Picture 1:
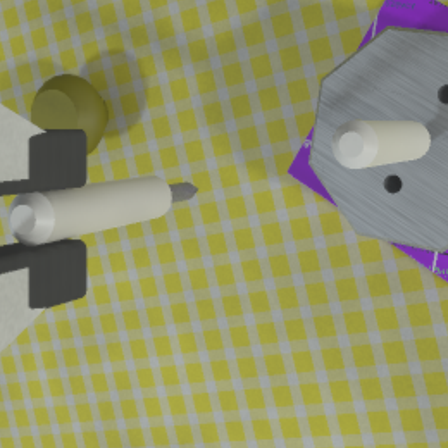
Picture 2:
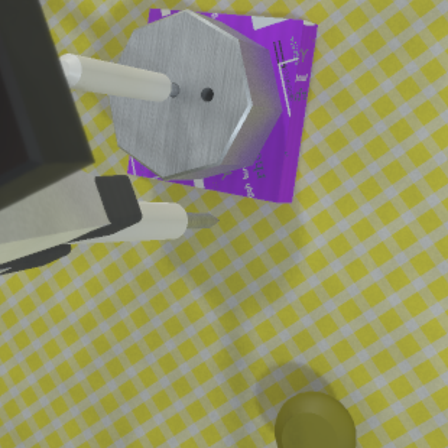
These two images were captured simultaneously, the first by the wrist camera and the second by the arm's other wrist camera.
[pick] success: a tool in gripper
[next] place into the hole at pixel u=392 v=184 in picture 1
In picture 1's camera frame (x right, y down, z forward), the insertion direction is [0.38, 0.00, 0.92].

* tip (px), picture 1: (197, 189)
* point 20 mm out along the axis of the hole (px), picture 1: (367, 190)
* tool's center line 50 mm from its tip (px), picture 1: (76, 210)
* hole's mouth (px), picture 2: (207, 94)
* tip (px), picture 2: (218, 220)
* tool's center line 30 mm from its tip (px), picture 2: (152, 221)
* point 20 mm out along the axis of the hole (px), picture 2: (171, 88)
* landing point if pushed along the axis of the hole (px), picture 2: (254, 215)
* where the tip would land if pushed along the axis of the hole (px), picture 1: (238, 182)
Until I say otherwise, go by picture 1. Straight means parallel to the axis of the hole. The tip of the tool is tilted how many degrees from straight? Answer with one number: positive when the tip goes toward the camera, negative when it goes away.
-3.8°
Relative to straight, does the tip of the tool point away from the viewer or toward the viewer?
away
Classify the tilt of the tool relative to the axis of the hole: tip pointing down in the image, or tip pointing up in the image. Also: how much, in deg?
up, 0.7 degrees
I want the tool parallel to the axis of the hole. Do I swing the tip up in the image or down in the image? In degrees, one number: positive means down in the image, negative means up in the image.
0.7
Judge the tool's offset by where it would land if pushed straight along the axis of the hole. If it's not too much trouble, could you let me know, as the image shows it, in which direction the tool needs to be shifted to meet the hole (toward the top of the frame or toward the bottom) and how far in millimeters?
Toward the bottom of the frame, 7 mm
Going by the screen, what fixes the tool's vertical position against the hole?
Bring it lower
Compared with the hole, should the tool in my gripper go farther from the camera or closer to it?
It should go closer to the camera.
